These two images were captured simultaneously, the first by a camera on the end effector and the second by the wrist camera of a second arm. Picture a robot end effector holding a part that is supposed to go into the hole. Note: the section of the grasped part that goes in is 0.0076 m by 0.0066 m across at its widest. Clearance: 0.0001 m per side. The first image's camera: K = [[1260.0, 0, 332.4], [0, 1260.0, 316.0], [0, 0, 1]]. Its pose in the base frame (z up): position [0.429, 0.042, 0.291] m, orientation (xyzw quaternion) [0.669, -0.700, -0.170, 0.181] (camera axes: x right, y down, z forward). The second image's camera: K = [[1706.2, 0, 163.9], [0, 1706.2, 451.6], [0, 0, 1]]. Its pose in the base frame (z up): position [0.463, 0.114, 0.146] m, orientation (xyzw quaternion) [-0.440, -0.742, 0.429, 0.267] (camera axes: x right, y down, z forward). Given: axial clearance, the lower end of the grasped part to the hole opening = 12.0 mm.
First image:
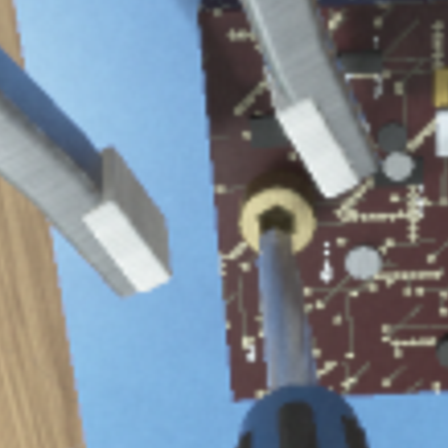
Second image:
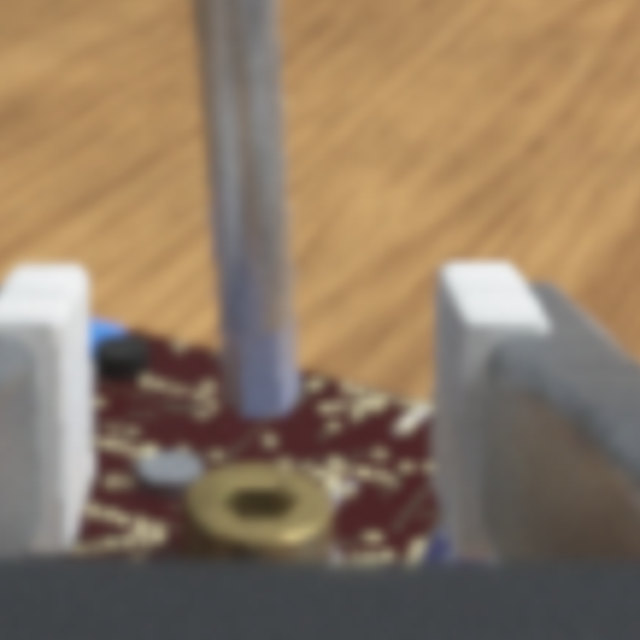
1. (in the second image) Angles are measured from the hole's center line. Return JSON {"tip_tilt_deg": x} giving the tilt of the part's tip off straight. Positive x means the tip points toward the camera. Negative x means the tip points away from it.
{"tip_tilt_deg": -4.5}

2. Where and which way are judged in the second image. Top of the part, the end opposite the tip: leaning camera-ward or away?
Camera-ward

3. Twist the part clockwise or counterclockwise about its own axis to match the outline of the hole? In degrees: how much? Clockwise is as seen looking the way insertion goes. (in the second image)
Unclear from this view: probably between 3.0° clockwise and 25.0° counterclockwise. A closer look or another angle would help.

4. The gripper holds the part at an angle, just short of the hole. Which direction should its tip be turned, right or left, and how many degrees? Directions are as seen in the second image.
Left, 5.9 degrees

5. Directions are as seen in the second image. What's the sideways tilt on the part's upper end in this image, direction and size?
Left, 5.9°

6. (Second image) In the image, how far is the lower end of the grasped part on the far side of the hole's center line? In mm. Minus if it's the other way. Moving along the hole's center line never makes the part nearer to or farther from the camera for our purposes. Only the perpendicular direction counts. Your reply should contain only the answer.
-0.8
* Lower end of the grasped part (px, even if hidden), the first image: (275, 245)
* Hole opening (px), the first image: (277, 223)
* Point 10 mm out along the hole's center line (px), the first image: (276, 244)
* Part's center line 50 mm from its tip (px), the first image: (288, 346)
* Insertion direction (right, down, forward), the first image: [-0.03, -0.48, 0.88]
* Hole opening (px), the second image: (258, 499)
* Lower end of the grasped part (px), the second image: (262, 402)
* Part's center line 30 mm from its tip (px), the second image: (243, 125)
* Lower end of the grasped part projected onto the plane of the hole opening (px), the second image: (256, 503)
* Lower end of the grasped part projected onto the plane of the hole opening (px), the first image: (276, 220)

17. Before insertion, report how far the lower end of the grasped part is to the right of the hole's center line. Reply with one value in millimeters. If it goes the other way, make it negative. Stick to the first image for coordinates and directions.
-0.3
